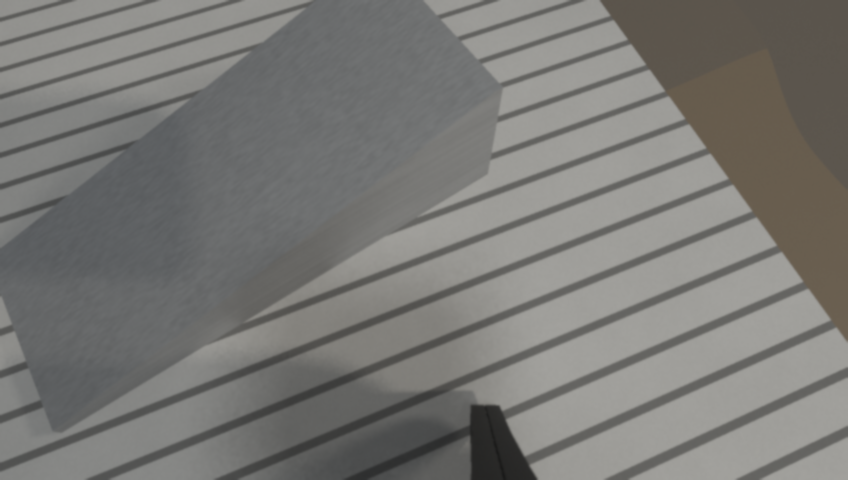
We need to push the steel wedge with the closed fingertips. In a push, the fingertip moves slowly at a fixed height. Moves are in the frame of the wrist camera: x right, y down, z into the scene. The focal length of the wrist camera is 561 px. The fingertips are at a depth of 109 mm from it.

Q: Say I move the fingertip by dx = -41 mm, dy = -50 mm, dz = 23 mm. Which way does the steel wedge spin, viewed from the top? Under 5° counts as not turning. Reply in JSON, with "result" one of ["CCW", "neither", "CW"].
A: {"result": "neither"}

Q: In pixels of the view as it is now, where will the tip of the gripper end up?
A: (298, 172)

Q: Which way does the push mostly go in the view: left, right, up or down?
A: up

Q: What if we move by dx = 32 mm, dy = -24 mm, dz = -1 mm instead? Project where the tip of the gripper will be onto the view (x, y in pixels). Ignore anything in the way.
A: (651, 290)
